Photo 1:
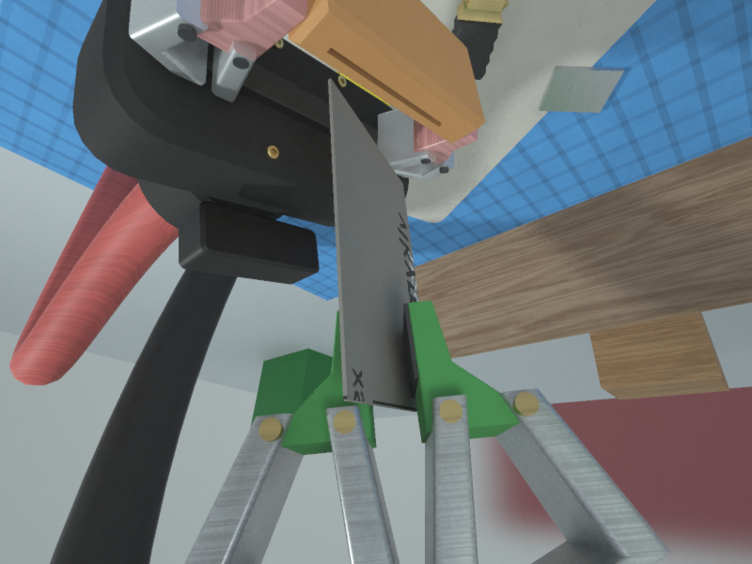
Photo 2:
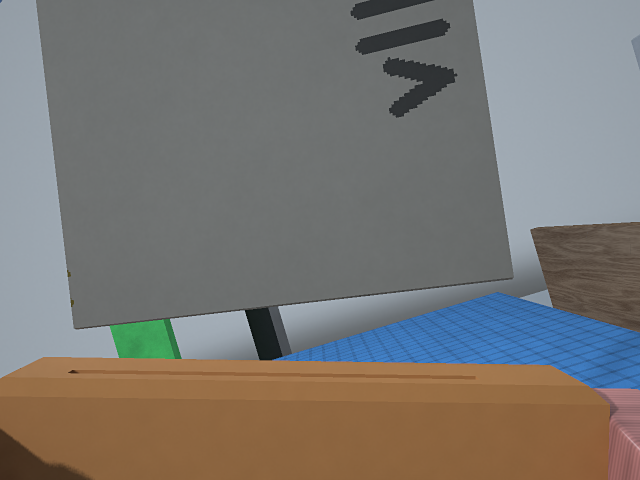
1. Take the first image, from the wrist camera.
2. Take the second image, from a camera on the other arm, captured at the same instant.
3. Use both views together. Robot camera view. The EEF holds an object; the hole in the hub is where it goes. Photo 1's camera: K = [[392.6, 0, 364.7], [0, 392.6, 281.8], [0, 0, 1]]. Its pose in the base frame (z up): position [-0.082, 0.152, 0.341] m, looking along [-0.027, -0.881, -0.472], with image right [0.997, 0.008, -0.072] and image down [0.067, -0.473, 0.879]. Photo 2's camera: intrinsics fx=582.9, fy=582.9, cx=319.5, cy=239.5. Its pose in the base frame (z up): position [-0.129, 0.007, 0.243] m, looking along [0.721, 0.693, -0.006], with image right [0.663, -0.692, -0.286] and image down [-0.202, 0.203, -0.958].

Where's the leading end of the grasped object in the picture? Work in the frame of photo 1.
(371, 140)
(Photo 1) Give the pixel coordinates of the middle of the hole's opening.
(393, 93)
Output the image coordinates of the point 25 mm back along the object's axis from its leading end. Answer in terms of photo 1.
(378, 202)
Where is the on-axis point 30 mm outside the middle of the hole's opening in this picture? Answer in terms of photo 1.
(408, 176)
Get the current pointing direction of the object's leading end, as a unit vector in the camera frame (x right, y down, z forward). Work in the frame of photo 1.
[-0.07, -0.91, 0.40]
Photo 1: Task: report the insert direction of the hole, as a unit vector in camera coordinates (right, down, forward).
[-0.14, -0.96, 0.25]
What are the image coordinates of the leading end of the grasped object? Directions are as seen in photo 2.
(269, 307)
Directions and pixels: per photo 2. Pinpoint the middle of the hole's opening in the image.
(275, 374)
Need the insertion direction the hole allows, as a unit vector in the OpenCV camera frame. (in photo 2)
[-0.02, 1.00, 0.02]
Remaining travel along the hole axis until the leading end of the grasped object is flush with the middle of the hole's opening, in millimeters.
10.6 mm
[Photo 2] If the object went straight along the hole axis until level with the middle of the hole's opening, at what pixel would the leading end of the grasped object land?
(267, 399)
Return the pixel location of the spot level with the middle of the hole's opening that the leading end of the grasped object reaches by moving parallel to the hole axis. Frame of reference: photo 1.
(367, 112)
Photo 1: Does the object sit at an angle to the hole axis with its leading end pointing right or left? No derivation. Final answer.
right
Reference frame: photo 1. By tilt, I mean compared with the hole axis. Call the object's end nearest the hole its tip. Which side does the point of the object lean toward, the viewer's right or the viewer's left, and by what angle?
The viewer's right, 2.2°
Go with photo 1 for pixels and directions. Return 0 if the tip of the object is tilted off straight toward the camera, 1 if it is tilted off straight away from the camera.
1
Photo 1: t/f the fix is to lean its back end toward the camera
false
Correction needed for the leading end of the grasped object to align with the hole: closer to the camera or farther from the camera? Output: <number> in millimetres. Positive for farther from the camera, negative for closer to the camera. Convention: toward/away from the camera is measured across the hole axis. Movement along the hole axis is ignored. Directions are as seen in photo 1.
-6.3
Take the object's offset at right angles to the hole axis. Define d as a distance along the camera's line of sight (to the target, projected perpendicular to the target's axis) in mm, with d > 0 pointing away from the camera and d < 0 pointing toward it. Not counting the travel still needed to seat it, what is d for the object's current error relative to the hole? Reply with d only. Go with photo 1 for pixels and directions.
6.3
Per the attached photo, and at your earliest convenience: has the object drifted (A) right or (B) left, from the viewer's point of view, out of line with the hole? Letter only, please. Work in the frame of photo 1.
B
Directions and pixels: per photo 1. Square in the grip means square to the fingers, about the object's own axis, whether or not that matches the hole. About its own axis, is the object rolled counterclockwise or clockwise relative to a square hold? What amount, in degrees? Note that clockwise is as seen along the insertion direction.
22.9° counterclockwise
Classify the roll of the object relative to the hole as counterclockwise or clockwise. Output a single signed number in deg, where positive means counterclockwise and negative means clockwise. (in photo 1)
-18.7
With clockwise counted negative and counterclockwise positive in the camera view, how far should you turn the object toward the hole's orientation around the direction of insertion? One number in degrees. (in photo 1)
+18.7°
